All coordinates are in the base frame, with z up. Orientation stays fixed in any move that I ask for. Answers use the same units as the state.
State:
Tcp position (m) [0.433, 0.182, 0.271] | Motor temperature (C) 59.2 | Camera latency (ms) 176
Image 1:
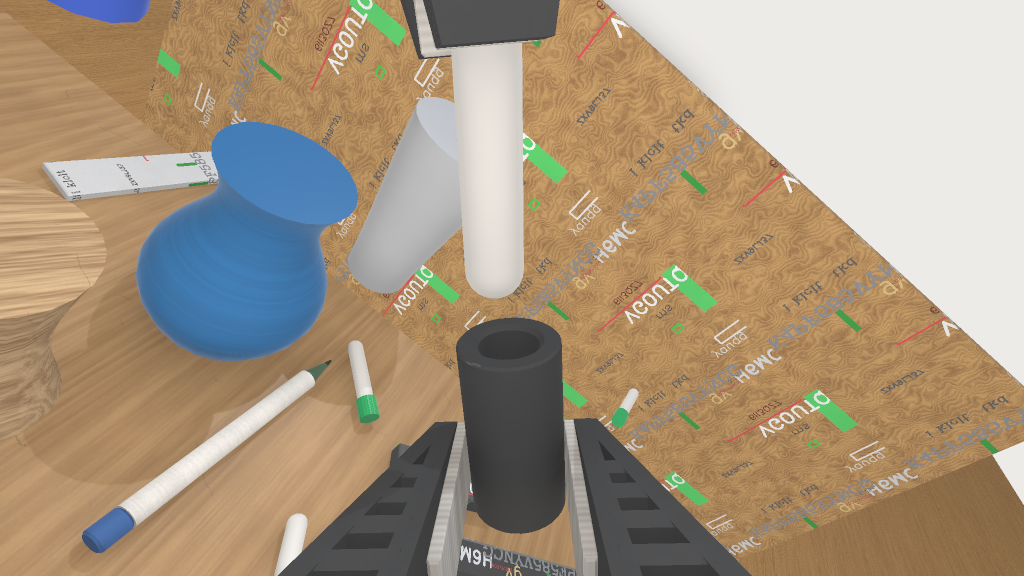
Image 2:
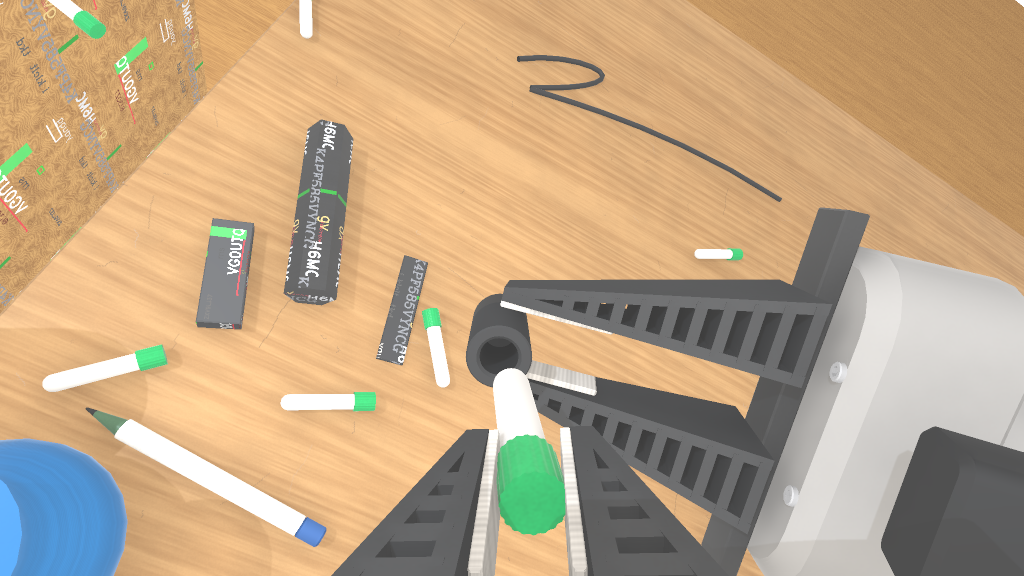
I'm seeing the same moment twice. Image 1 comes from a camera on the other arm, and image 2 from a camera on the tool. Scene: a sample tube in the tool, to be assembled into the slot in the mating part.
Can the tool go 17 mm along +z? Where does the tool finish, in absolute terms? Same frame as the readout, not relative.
[0.433, 0.182, 0.288]
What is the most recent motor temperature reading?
59.2 C
